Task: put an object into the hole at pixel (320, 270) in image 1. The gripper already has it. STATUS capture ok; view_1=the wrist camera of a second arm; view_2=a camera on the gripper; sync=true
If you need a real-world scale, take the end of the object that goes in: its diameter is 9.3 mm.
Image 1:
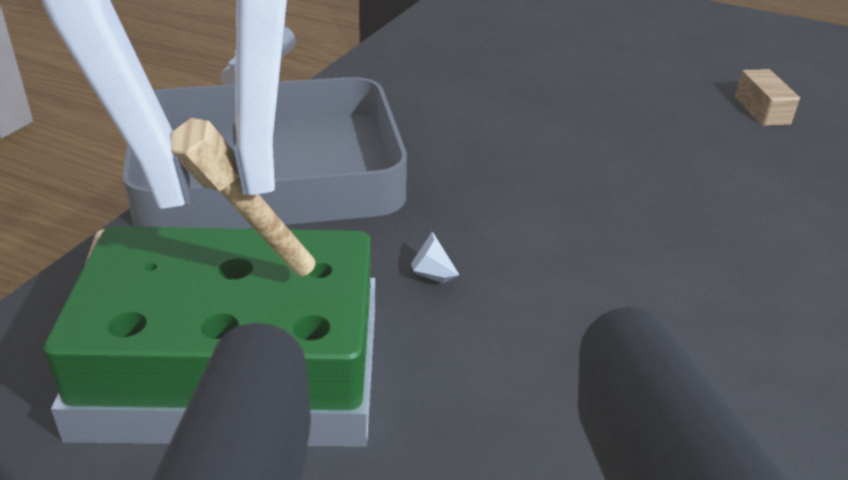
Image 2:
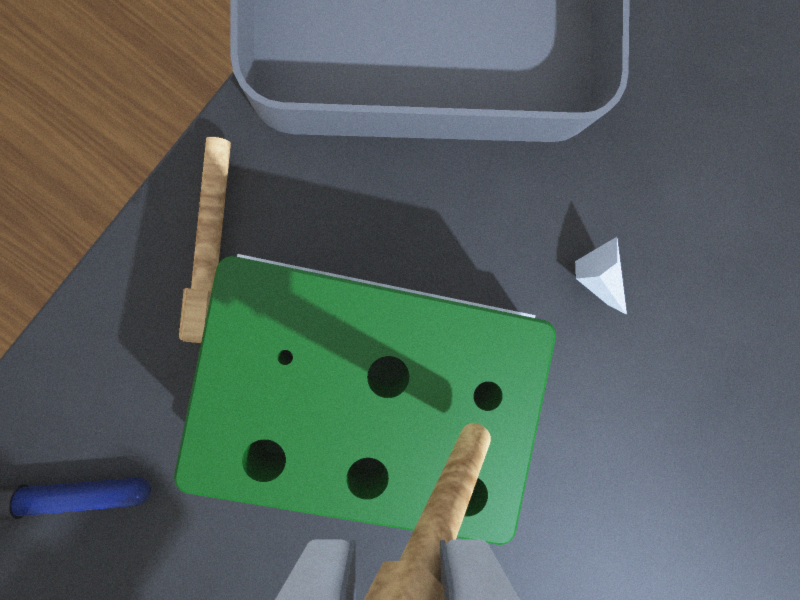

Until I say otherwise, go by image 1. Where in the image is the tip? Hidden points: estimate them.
[304, 265]

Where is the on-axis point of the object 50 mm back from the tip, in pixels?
[238, 192]

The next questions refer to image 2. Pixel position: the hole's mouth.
[488, 396]

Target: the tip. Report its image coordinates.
[475, 436]

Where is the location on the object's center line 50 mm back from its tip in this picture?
[428, 550]

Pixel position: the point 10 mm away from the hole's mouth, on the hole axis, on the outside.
[496, 403]

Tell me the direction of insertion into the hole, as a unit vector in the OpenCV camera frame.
[-0.08, -0.02, 1.00]

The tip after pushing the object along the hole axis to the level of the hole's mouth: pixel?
[467, 426]

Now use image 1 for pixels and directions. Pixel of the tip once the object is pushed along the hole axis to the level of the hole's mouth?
[305, 288]

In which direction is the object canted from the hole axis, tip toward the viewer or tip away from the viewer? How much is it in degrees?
away, 16.0°

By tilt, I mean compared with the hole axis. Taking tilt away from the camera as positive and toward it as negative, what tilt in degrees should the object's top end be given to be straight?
+16.0°

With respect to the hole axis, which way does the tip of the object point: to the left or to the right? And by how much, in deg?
right, 23.9°

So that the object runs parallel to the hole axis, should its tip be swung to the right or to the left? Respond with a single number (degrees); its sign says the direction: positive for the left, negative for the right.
23.9

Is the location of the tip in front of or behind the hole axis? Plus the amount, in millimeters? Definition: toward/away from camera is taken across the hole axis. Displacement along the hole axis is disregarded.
in front, 10.6 mm

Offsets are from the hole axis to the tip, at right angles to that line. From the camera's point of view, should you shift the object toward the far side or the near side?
The far side

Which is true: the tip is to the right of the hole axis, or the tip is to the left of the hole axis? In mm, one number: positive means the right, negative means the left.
-6.2

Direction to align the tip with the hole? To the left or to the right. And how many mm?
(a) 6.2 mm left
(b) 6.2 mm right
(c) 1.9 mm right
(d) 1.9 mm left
b
